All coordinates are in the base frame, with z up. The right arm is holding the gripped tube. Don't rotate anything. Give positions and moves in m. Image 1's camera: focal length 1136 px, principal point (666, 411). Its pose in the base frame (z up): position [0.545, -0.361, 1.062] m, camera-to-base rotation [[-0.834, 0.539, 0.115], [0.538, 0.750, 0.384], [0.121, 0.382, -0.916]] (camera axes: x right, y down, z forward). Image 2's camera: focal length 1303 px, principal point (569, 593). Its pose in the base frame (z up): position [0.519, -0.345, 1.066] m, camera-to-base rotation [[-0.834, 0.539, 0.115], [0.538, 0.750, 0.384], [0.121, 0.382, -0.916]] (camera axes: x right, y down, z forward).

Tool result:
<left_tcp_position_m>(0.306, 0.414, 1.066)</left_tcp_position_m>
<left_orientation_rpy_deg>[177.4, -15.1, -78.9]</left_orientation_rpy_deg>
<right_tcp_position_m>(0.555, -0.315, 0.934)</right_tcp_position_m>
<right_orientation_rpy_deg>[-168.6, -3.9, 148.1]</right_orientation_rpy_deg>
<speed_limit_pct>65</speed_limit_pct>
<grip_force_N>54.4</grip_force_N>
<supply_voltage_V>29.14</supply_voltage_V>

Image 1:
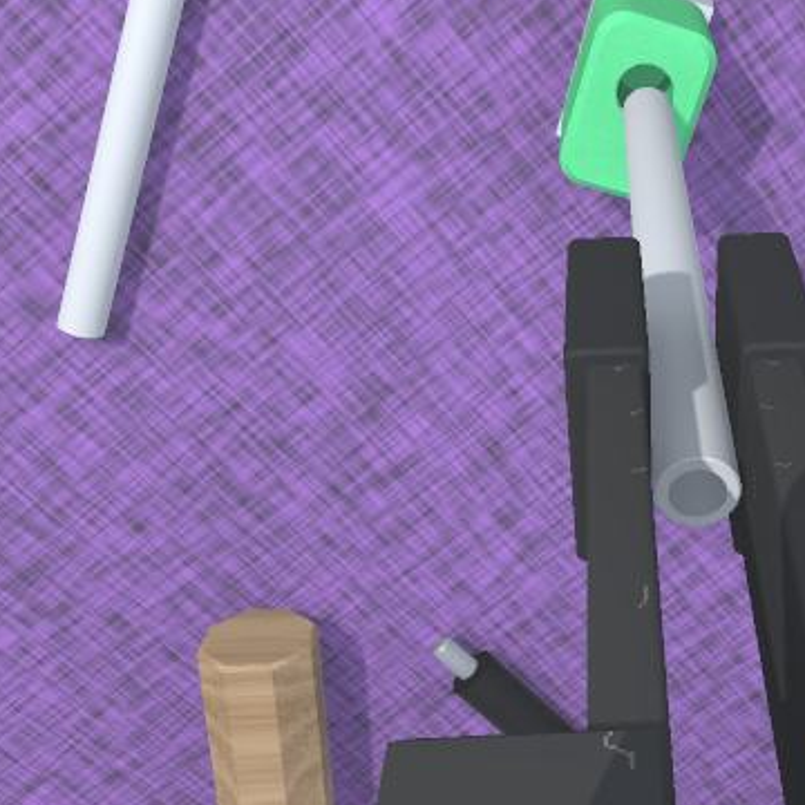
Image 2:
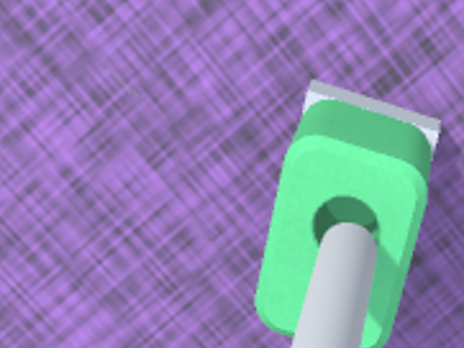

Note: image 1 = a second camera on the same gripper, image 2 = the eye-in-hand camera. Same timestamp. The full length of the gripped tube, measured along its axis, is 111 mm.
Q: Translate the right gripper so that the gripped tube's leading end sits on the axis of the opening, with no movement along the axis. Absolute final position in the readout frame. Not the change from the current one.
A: (0.554, -0.317, 0.935)
